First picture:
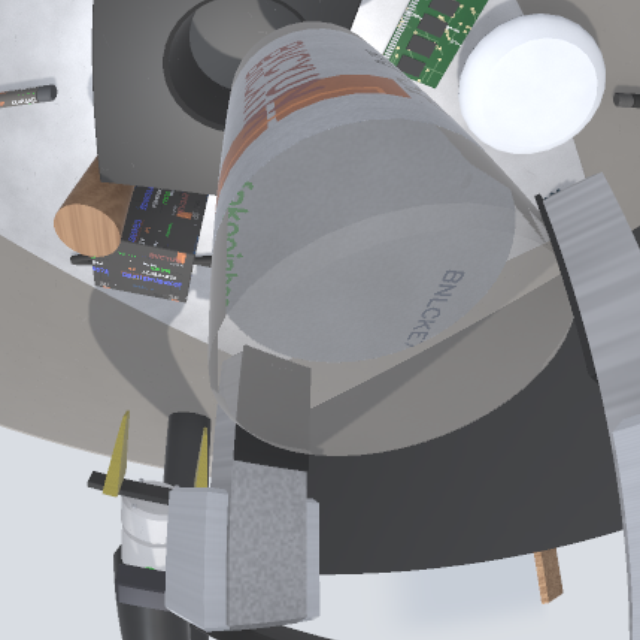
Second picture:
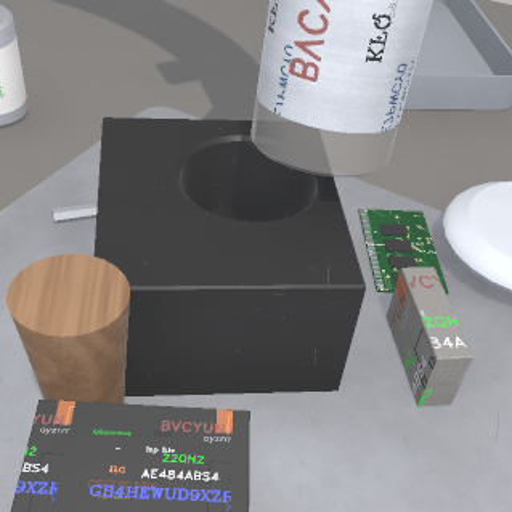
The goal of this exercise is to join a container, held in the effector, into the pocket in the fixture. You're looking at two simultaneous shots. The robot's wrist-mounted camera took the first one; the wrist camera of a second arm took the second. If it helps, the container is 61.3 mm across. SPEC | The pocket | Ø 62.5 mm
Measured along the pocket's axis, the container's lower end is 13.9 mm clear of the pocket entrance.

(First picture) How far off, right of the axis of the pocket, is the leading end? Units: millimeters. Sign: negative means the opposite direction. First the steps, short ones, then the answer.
Leading end at (309, 95), pocket at (240, 67)
Gap along the axis ≈ 13.9 mm
Pushed straight in, it lands at (310, 81)
Its miss has a component of 71.3 px right
Scale that way ≈ 2.4 px/mm
Offset = 71.3 / 2.4 = 29.7 mm
Final answer: 29.7
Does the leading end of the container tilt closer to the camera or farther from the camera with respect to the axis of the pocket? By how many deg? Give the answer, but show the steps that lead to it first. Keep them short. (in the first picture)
Leading end at (309, 95)
50 mm back along its center line: (329, 149)
If it were straight, that would be at (309, 170)
The difference has a component of 22.9 px closer to the camera
At about 2.76 px/mm, that's 22.9 / 2.76 = 8.3 mm
Its back end leans asin(8.3 / 50) = 10° that way, so its leading end points farther from the camera
Final answer: Farther, 10°
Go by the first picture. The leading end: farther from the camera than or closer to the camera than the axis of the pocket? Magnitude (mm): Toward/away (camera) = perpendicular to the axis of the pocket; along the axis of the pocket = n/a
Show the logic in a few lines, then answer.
The first picture: leading end at (309, 95), pocket at (240, 67)
The second picture: leading end at (319, 149), pocket at (249, 175)
Let g be the gap along the axis, d the offset away from the first picture's camera, and s the offset to the right in the first picture
s ≈ 29.7 mm
In the first picture it looks 2.1 mm out along the axis: 0.41 g + 0.89 d - 0.18 s = 2.1
In the second picture it looks 13.9 mm out along the axis: 0.83 g - 0.54 d + 0.11 s = 13.9
Solving: g = 14.0 mm, d = 1.9 mm
Final answer: Farther, 1.9 mm
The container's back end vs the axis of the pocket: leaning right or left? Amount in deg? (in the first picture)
Right, 5°
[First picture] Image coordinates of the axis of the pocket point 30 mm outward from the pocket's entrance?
(228, 100)
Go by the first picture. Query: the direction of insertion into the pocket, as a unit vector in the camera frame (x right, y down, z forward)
[-0.09, -0.82, 0.56]
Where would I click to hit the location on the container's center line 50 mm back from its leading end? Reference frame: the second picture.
(344, 26)
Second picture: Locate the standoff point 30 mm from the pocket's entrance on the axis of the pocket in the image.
(255, 113)
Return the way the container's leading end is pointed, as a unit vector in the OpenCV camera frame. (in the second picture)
[-0.14, 0.76, 0.63]
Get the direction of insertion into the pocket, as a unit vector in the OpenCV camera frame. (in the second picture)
[-0.08, 0.64, 0.76]
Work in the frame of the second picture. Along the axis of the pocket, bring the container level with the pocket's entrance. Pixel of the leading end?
(314, 176)
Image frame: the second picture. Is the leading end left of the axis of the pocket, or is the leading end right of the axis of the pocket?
Right
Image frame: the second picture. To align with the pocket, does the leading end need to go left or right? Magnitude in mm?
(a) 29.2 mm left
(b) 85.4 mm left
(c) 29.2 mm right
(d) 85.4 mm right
a
